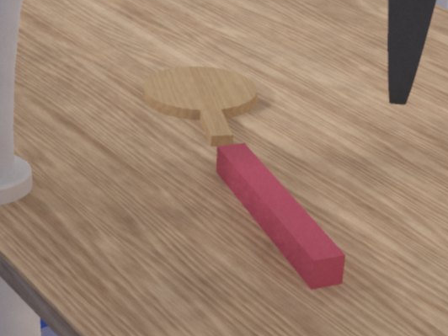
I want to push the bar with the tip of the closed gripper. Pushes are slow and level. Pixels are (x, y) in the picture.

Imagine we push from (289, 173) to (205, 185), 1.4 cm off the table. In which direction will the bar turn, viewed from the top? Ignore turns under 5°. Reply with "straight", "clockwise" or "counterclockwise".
counterclockwise
